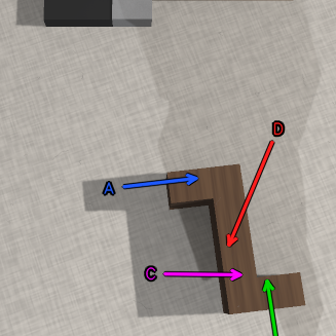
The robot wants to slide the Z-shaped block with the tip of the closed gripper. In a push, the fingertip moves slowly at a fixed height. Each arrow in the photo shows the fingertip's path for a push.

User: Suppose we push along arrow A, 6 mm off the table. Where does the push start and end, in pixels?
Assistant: From (124, 186) to (195, 178)

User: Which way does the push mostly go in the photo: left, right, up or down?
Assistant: right

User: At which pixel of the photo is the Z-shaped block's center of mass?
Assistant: (231, 239)

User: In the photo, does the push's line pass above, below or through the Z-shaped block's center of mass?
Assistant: Above it

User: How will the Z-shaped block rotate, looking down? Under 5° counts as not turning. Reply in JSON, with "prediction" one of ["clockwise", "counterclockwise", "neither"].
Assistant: {"prediction": "clockwise"}
